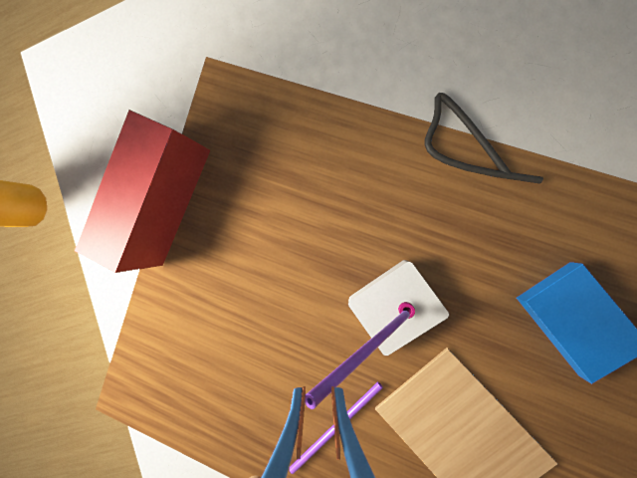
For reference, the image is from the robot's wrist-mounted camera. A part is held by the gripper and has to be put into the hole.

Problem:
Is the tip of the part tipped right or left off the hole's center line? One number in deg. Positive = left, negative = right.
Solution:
-28.3
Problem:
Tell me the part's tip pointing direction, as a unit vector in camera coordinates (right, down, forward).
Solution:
[0.59, -0.08, 0.80]
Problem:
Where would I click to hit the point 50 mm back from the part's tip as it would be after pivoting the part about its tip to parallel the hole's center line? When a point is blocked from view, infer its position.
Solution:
(418, 335)
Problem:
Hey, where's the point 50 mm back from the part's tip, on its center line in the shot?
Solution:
(383, 335)
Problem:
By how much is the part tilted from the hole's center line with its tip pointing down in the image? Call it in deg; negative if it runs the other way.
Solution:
-3.8
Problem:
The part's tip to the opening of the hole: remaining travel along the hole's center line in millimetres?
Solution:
Unclear from this far: roughly 0 to 24 mm. A closer look would help.
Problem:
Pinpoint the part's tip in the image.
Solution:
(405, 314)
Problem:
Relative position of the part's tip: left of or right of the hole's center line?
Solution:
left
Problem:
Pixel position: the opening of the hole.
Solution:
(407, 311)
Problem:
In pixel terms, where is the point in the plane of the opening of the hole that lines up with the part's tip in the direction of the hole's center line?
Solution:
(403, 311)
